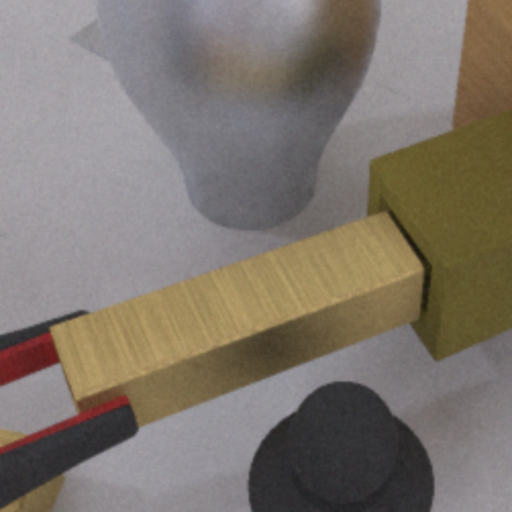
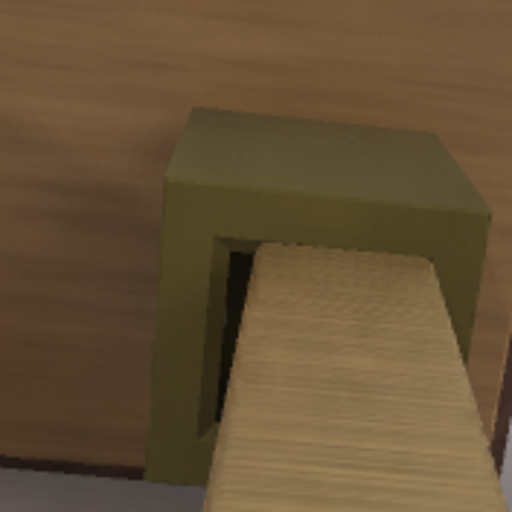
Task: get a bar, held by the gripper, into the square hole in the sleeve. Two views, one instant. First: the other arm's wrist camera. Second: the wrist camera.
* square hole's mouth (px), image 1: (402,262)
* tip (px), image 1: (401,265)
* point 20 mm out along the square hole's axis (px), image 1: (327,292)
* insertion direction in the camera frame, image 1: [0.88, -0.32, 0.35]
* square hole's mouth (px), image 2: (311,352)
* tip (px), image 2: (336,336)
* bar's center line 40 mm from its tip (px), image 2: (340,465)
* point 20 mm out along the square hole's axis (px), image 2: (316,410)
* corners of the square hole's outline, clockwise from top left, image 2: (229,255), (413,274), (388,444), (214,428)
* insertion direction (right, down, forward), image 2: [-0.02, -0.41, 0.91]
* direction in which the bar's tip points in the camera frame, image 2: [0.01, -0.41, 0.91]
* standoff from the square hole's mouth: 1.9 mm
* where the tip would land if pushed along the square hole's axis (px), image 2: (336,331)
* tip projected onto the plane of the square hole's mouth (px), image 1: (408,262)

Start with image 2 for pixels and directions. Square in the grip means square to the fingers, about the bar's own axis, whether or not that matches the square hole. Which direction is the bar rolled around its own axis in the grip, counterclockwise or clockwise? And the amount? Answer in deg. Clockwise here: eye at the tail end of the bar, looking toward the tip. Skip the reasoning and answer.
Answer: 0 degrees

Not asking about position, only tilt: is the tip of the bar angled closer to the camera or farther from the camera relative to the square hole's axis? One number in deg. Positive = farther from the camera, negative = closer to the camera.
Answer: 0

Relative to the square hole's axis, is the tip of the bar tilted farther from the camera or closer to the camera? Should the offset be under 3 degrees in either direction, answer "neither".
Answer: neither

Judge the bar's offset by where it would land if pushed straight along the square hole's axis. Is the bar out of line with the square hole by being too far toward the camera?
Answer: Yes

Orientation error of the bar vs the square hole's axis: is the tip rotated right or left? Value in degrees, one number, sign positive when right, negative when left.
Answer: 2

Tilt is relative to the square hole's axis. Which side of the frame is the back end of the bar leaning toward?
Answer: Left
